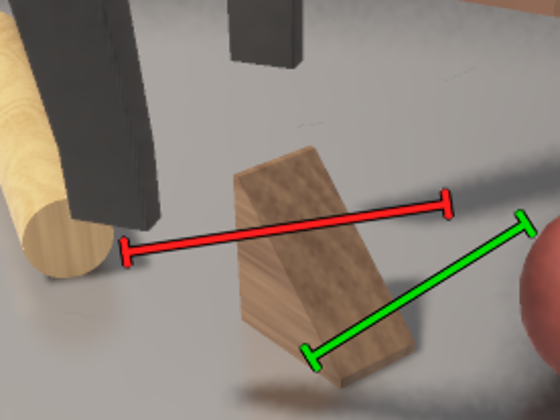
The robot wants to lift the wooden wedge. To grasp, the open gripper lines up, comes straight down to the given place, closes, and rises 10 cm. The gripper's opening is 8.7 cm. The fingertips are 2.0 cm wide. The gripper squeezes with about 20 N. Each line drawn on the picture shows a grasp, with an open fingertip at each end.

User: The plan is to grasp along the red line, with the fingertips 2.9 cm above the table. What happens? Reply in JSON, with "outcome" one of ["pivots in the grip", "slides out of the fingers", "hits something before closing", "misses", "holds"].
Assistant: {"outcome": "holds"}
